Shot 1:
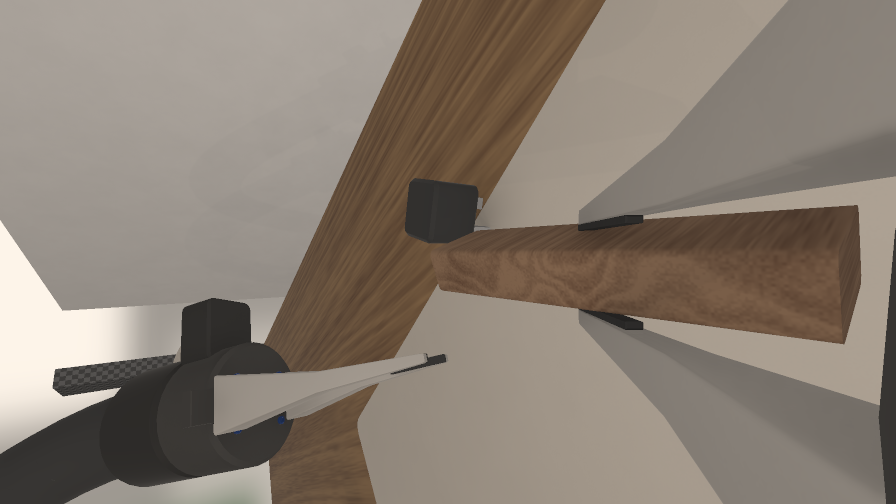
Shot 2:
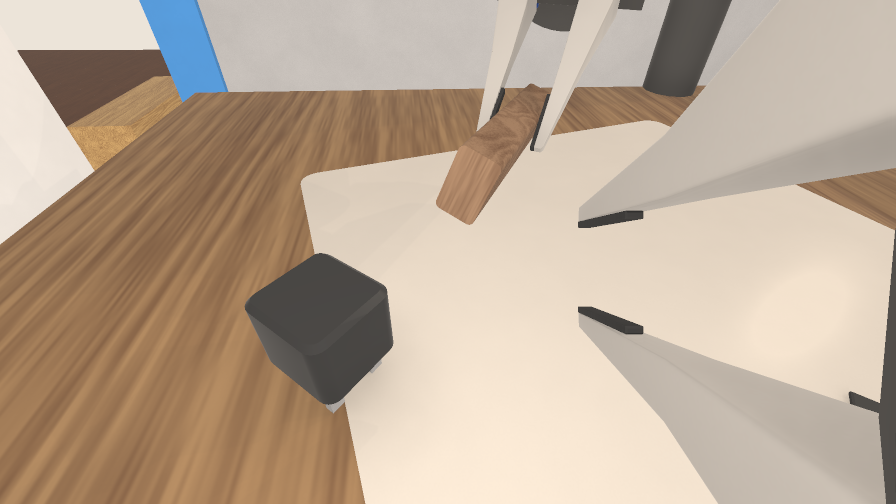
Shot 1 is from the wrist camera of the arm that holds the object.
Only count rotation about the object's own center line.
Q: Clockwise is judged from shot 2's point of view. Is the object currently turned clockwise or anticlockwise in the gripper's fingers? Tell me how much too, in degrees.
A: clockwise, 20°
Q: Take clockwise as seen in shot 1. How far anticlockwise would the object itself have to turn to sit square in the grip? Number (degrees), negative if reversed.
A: -20
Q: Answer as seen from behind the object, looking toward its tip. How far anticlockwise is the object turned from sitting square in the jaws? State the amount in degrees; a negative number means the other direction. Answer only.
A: 20
